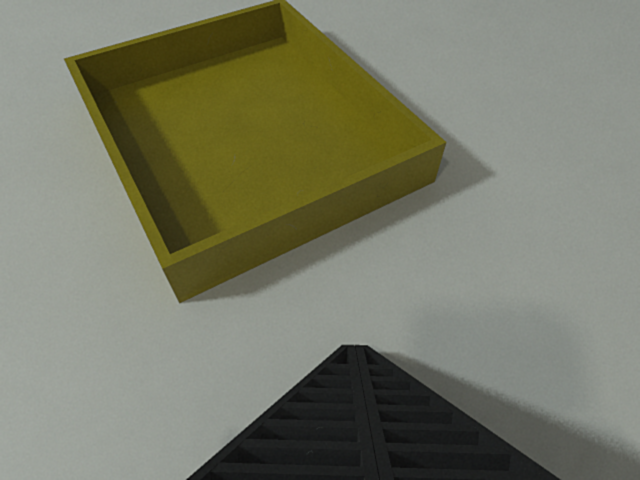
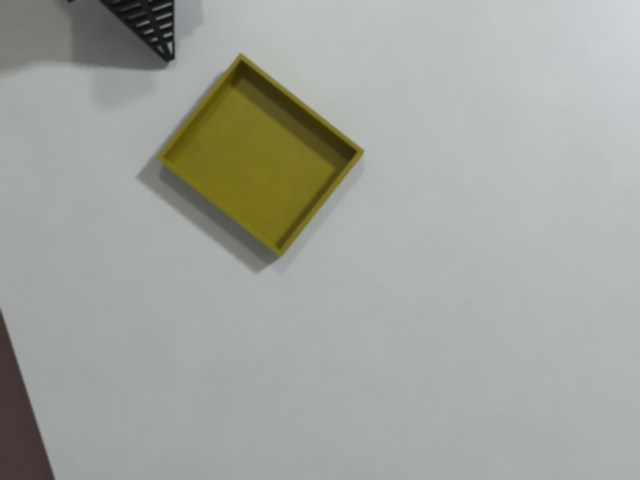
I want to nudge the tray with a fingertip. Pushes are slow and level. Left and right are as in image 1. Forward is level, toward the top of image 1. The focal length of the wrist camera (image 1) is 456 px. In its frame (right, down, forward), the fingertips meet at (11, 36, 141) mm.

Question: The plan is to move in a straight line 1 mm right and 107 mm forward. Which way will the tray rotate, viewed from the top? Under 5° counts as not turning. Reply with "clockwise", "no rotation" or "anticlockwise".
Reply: anticlockwise

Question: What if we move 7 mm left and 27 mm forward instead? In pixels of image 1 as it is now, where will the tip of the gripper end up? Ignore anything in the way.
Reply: (331, 281)

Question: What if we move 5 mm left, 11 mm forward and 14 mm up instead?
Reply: (340, 299)
